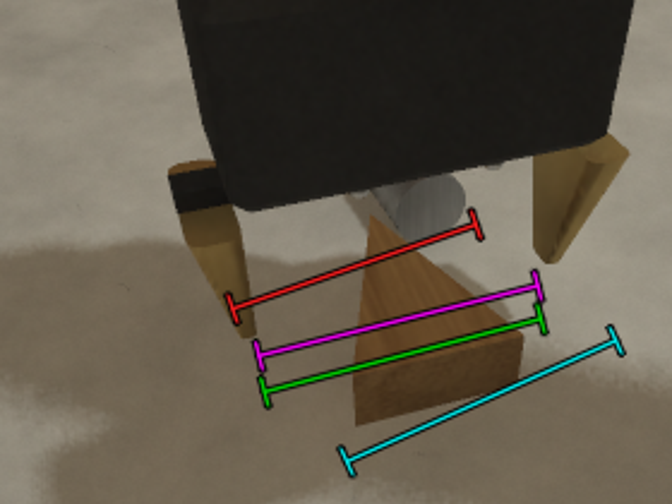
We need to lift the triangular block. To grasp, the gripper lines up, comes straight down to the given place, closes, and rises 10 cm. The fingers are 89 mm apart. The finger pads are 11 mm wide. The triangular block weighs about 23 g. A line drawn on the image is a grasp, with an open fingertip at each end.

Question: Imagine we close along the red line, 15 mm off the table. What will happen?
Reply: It's held firmly, and lifts cleanly.
